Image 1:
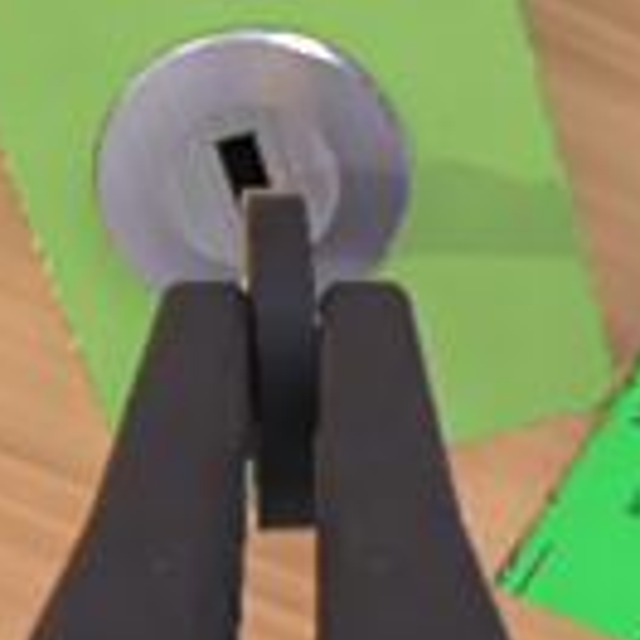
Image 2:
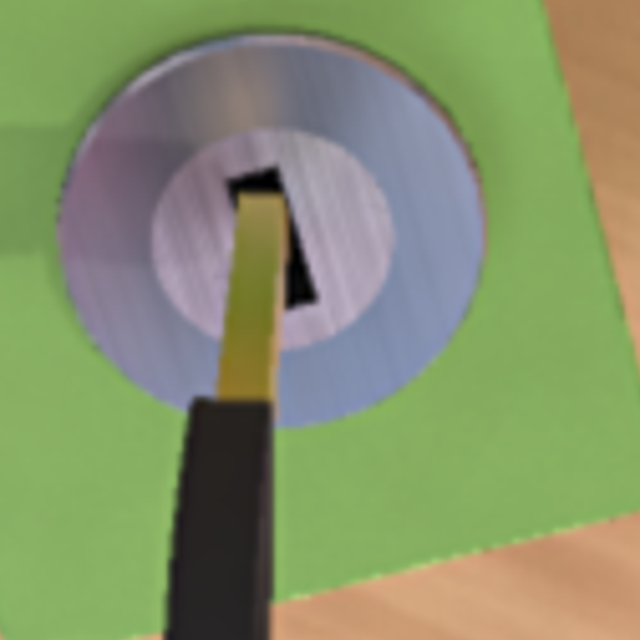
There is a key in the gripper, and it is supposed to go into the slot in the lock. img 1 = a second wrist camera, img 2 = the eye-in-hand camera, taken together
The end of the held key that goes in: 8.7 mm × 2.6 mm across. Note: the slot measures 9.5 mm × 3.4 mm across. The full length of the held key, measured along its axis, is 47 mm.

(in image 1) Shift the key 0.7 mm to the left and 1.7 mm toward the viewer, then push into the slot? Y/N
No. Tilt the key's tail end 3.5 degrees to the left and 8.2 degrees away from the viewer, pivoting on its tip. Turn it 16.3 degrees anticlockwise, as seen from its tail end. Then make that move, and push it straight in.
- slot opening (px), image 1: (250, 186)
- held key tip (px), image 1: (257, 217)
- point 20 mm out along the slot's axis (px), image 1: (242, 289)
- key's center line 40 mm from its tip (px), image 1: (283, 382)
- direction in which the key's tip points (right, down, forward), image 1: [-0.06, -0.38, 0.92]
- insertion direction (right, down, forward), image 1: [0.01, -0.50, 0.86]
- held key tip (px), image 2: (264, 231)
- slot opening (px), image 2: (272, 240)
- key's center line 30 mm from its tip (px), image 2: (231, 570)
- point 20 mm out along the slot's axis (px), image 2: (282, 401)
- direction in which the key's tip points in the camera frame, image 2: [0.07, -0.42, 0.90]
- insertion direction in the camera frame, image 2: [0.00, -0.29, 0.96]
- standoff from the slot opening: 2.5 mm
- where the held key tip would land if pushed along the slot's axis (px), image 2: (263, 214)
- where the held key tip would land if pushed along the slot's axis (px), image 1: (258, 206)

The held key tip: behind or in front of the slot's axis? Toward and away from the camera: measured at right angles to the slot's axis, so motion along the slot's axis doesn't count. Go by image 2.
in front

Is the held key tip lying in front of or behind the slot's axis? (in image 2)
in front

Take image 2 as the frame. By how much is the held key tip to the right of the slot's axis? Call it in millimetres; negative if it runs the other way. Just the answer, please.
-0.5
